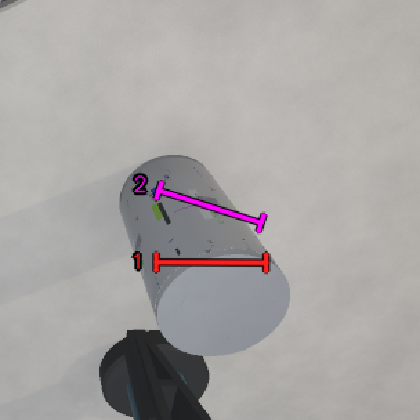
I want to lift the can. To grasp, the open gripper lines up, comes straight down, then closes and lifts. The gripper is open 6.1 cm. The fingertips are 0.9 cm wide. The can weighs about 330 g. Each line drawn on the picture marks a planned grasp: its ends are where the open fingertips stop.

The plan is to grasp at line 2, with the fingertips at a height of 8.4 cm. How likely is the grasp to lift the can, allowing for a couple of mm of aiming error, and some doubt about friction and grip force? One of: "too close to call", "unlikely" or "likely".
unlikely
